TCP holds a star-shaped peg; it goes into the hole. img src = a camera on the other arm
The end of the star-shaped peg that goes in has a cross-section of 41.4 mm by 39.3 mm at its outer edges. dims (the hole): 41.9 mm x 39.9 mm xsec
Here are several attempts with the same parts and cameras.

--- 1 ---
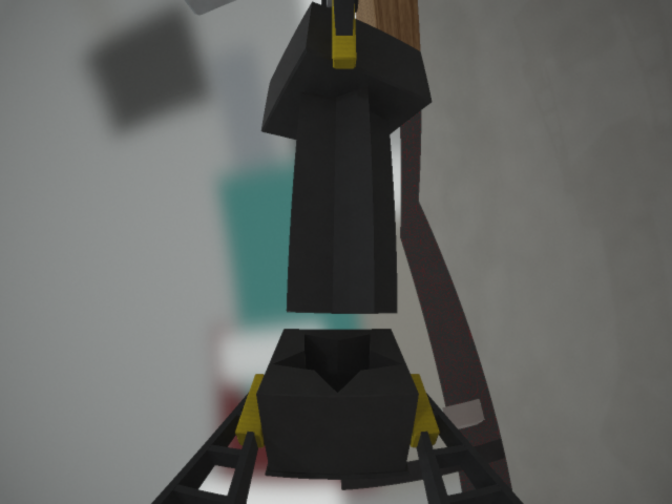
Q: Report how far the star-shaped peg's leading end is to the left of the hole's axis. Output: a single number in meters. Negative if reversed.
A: 0.000

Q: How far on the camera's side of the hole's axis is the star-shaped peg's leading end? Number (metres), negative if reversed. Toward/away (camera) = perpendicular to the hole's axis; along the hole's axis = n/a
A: -0.006

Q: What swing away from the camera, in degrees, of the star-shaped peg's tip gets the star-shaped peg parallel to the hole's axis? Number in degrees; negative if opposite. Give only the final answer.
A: 21

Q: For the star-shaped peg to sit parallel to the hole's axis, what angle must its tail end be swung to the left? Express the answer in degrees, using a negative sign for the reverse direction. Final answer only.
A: 1

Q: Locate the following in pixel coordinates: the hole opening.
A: (337,355)

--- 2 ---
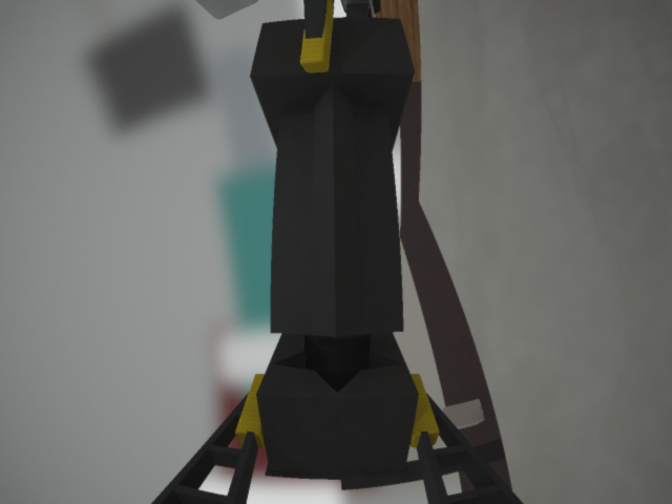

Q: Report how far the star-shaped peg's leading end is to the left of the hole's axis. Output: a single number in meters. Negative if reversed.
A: 0.000

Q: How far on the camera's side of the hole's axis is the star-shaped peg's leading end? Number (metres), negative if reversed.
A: 0.000

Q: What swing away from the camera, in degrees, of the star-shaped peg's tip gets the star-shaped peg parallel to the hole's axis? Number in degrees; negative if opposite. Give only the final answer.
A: 21

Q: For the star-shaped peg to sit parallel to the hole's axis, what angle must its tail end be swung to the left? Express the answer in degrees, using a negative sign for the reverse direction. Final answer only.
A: -1

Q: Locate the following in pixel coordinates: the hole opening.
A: (337,355)

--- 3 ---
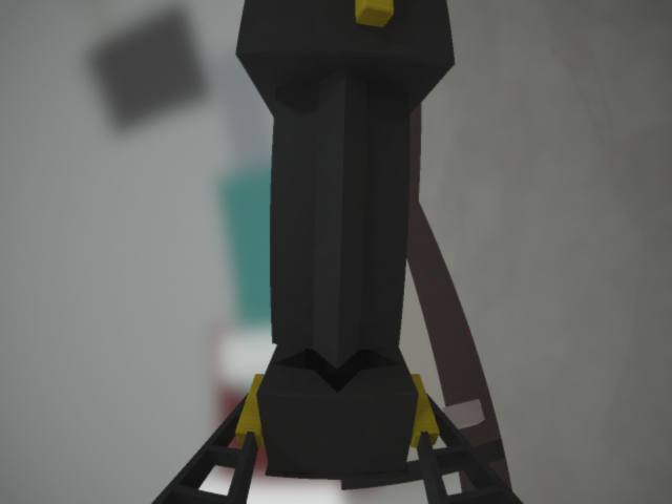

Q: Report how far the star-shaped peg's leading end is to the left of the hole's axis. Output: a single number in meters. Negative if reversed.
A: 0.001

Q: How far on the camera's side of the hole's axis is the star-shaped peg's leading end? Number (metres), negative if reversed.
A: -0.003

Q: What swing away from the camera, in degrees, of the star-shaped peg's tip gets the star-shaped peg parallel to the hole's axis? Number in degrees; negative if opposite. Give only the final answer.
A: 1

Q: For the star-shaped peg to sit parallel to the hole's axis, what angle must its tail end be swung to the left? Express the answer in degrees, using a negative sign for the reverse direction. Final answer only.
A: 2

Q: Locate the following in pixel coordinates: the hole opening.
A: (337,355)

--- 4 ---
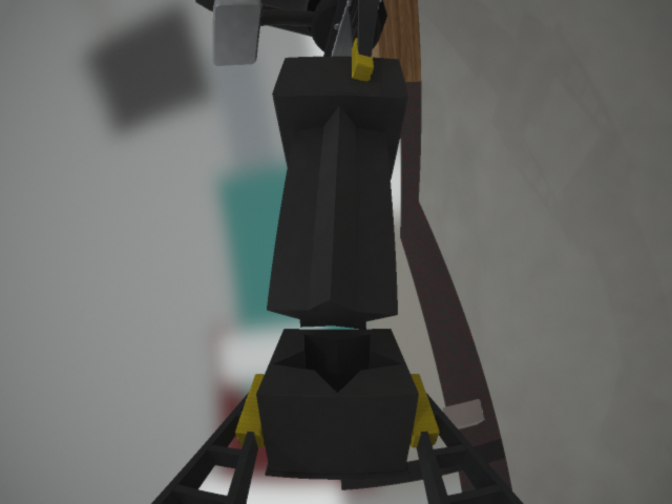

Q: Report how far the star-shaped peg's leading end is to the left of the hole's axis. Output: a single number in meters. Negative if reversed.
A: 0.002

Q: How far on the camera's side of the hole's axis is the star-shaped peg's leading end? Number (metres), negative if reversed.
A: -0.002

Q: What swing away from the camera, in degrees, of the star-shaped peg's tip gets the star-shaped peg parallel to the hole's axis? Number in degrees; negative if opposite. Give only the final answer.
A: 34

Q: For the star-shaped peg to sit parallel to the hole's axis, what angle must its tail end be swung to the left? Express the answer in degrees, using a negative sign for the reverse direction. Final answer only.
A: 2

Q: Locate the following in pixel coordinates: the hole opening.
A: (337,355)

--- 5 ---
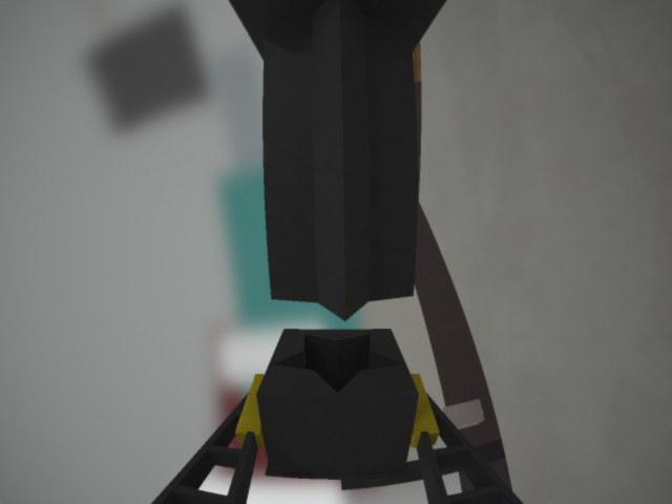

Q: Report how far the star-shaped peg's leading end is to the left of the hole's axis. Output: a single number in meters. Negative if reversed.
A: -0.001

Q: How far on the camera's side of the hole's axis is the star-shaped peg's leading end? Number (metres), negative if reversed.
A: 0.002

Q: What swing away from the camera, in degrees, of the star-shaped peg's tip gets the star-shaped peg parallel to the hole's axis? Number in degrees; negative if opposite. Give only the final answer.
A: -4

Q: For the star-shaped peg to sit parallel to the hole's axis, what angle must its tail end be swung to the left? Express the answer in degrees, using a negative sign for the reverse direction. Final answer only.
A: -1

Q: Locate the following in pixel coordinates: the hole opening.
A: (337,355)

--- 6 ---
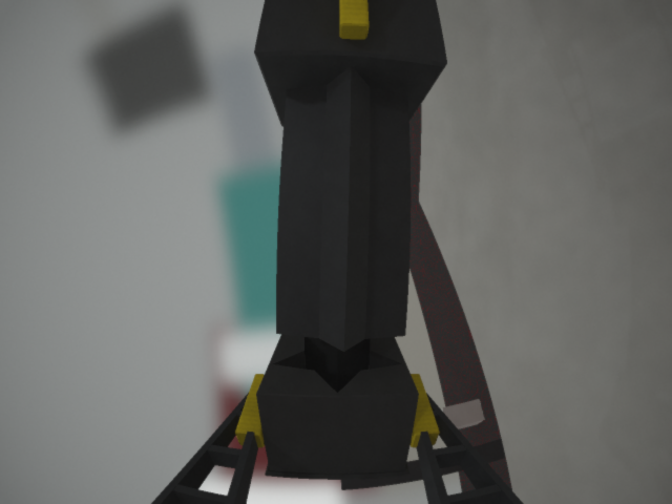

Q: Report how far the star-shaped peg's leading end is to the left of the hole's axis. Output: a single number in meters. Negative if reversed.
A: -0.001

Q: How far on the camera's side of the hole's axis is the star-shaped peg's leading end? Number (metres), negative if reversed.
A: -0.003

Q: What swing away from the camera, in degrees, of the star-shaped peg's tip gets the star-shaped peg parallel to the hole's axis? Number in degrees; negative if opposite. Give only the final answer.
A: 8

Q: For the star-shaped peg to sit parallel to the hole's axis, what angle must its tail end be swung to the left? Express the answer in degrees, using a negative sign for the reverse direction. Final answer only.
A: 2

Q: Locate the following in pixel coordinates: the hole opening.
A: (337,355)

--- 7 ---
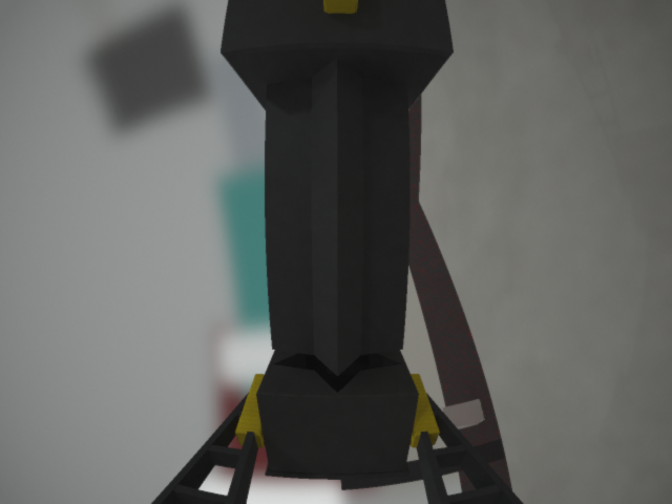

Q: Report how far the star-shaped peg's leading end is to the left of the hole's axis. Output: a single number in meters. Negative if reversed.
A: 0.000

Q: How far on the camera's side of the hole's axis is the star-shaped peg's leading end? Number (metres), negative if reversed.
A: 0.000

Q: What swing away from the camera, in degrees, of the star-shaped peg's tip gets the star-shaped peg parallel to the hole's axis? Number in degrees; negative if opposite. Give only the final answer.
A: 0

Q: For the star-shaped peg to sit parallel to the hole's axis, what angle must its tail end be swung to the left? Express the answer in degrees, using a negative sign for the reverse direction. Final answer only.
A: 0

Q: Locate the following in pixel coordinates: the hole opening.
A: (337,355)

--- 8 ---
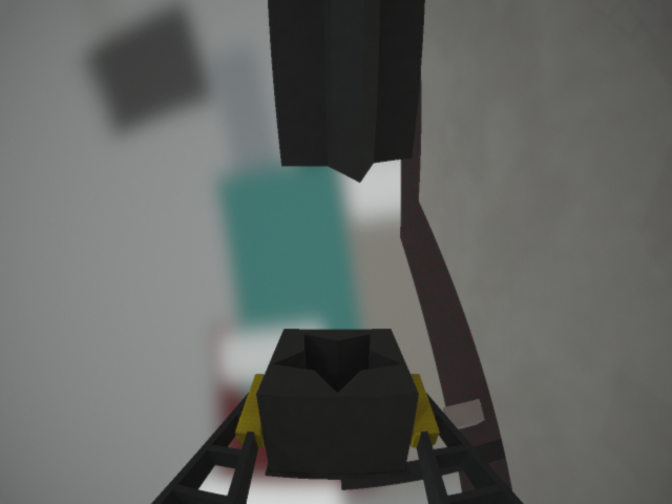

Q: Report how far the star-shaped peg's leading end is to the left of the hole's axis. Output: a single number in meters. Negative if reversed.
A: -0.002

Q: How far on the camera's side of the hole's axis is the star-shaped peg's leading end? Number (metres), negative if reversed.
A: -0.007

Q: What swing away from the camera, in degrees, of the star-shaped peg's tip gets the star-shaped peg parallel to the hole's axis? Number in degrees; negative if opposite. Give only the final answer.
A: -33

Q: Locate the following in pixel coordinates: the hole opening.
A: (337,355)
